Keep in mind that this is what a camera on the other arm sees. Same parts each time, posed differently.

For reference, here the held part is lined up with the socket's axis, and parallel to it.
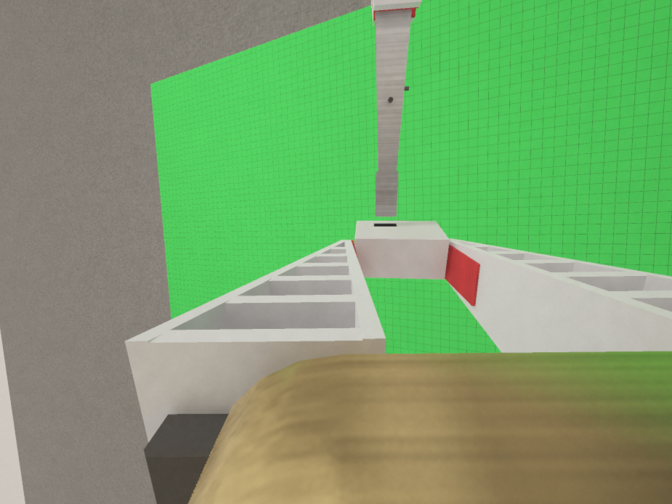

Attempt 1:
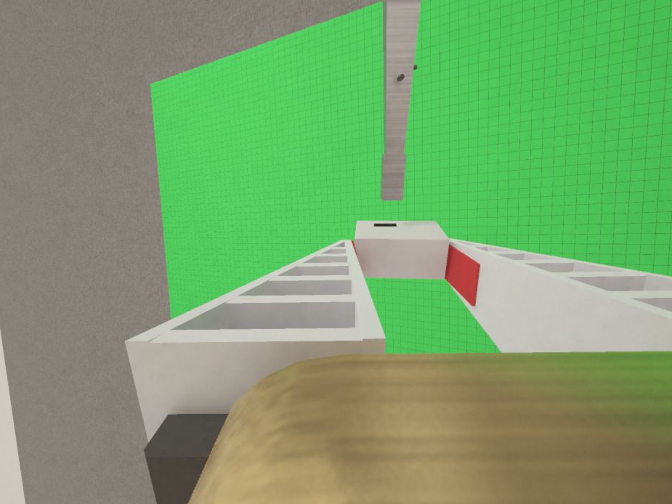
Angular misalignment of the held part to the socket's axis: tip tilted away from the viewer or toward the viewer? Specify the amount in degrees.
Toward, 1°
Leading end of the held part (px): x=391, y=199
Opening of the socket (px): x=385, y=224
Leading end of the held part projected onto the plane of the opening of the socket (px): x=390, y=224
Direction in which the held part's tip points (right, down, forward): [0.02, 0.93, 0.36]

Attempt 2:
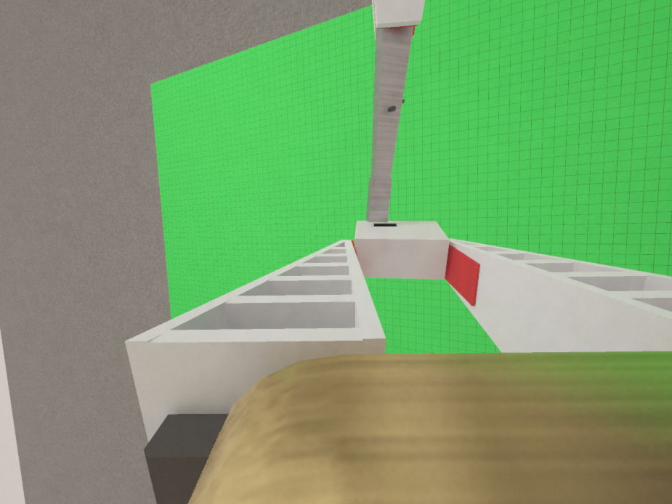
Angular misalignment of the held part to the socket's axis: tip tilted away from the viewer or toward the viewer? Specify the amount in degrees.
Toward, 6°
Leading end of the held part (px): x=376, y=221
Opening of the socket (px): x=385, y=224
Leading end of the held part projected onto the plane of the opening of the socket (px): x=376, y=224
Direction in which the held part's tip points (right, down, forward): [-0.05, 0.95, 0.29]
